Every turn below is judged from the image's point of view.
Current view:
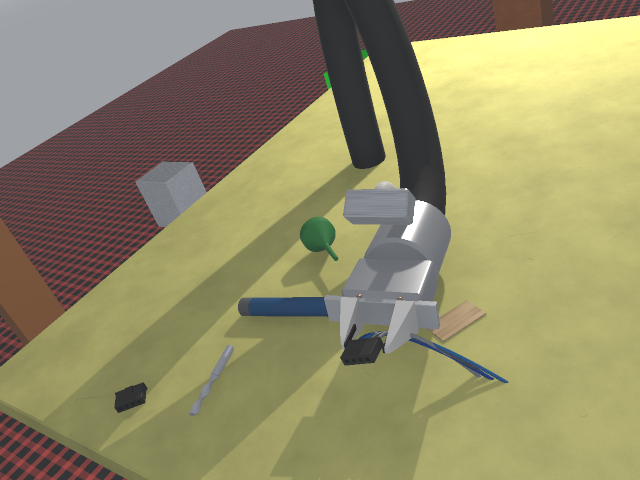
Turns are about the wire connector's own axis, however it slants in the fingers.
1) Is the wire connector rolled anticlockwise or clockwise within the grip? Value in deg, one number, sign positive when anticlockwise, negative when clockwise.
17
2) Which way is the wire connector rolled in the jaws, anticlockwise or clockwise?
anticlockwise
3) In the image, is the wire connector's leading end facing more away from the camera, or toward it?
toward
